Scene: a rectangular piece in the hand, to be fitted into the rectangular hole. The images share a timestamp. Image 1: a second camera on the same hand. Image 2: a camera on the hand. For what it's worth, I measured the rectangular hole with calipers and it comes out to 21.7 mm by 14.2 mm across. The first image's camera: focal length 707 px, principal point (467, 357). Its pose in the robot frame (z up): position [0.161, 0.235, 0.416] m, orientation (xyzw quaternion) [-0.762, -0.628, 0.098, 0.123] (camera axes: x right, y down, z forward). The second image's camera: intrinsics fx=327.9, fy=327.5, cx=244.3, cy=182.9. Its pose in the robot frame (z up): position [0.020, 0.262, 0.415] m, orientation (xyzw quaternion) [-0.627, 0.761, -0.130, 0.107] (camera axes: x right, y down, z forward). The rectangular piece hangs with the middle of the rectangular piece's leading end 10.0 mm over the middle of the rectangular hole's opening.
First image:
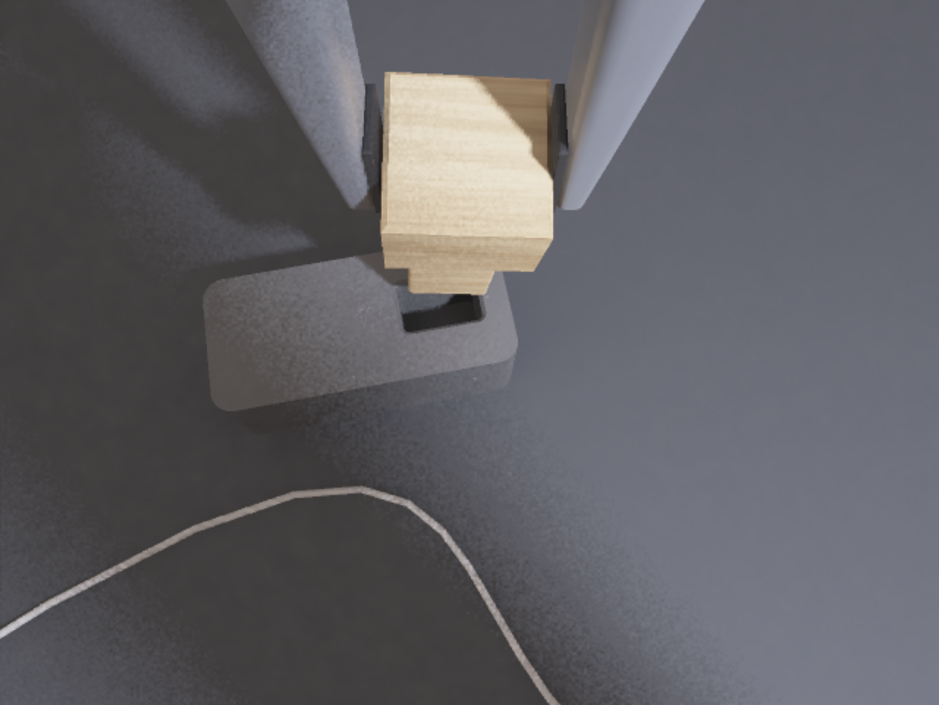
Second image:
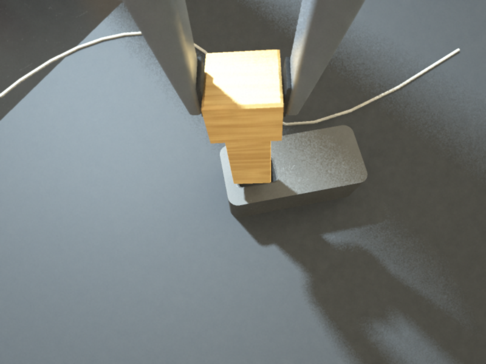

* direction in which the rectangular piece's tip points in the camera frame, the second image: [0.07, 0.47, 0.88]
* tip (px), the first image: (447, 270)
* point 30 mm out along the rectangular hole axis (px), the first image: (434, 250)
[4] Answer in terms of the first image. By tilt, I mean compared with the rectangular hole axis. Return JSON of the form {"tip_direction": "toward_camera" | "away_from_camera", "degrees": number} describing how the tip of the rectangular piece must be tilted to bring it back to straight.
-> {"tip_direction": "toward_camera", "degrees": 9}
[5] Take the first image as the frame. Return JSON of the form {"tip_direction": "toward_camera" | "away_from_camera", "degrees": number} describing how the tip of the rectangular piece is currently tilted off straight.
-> {"tip_direction": "away_from_camera", "degrees": 9}
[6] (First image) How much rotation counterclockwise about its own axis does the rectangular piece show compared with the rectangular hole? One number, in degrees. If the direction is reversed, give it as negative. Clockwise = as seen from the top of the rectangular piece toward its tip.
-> -11
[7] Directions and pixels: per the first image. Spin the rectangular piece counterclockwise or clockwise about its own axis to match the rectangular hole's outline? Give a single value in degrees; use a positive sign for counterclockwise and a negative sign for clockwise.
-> 11
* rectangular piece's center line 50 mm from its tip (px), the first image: (460, 196)
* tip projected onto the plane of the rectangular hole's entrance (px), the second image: (251, 179)
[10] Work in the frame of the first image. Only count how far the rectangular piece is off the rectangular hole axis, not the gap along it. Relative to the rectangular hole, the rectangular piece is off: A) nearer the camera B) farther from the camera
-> B
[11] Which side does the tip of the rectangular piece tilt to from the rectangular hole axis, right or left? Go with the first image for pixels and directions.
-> left
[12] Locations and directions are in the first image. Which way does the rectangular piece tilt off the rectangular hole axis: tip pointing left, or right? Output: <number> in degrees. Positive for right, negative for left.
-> -3
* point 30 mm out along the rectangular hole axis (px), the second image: (258, 150)
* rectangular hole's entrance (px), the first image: (439, 300)
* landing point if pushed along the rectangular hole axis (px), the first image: (448, 285)
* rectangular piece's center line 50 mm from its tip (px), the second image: (245, 112)
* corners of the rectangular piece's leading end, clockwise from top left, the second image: (233, 164), (270, 162), (270, 182), (233, 183)
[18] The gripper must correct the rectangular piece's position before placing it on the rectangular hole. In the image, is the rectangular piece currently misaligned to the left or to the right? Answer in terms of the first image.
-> To the right
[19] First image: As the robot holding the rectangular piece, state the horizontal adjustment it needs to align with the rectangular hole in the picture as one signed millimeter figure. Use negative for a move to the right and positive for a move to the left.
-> +2.9 mm
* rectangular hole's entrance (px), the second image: (256, 172)
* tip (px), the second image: (252, 173)
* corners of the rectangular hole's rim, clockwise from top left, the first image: (395, 284), (473, 270), (483, 317), (403, 332)
